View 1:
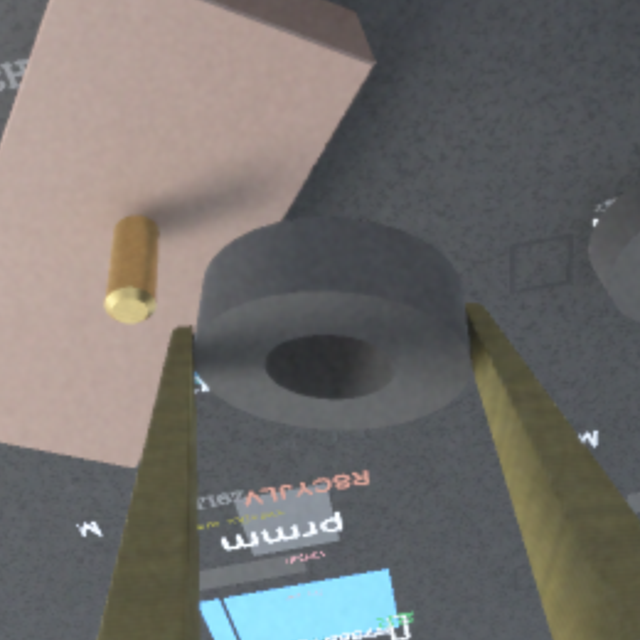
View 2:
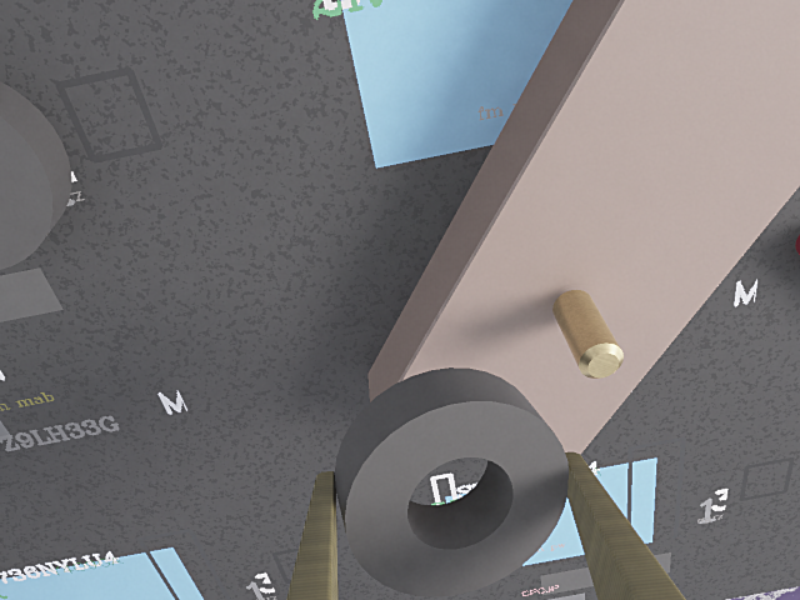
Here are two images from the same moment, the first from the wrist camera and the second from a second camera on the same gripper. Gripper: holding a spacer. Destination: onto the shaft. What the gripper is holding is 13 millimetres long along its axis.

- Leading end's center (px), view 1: (331, 296)
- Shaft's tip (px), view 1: (129, 311)
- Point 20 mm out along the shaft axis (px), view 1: (121, 407)
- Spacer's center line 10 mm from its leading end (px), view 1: (329, 353)
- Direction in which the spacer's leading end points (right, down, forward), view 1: [0.07, -0.71, 0.70]
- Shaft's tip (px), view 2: (603, 365)
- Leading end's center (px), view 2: (440, 463)
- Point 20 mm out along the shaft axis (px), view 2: (641, 438)
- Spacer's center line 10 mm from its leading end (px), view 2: (456, 495)
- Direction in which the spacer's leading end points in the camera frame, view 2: [-0.23, -0.36, 0.90]
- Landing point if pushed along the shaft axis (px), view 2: (433, 421)
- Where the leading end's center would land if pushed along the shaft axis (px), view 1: (321, 247)

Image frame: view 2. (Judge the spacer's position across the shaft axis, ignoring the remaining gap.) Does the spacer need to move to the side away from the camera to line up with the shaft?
No

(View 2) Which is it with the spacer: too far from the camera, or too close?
Too far from the camera, 0.7 mm.

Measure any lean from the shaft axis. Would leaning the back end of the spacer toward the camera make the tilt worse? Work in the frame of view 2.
Yes

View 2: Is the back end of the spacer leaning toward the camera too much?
Yes

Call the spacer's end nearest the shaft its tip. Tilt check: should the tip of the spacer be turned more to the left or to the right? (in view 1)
left
